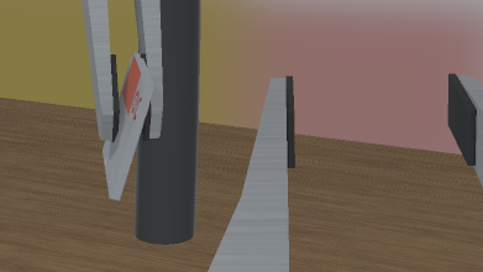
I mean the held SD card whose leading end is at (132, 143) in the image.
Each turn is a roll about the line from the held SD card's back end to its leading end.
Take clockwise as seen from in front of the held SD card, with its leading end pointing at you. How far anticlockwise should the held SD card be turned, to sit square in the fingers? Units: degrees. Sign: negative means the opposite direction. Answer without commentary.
+17
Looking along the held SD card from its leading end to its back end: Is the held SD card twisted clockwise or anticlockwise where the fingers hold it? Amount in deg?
17° clockwise
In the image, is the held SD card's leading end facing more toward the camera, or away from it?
Toward
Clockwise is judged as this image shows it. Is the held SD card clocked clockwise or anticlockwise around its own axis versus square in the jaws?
Clockwise
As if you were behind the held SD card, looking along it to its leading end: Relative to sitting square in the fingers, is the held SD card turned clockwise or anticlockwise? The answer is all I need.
Anticlockwise
